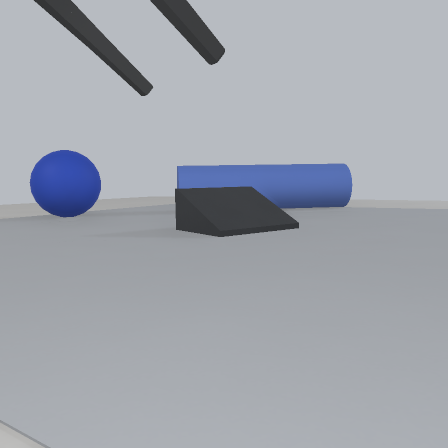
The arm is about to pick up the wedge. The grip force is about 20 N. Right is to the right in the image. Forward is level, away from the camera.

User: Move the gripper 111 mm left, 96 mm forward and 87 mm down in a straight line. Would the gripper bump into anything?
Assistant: Yes.
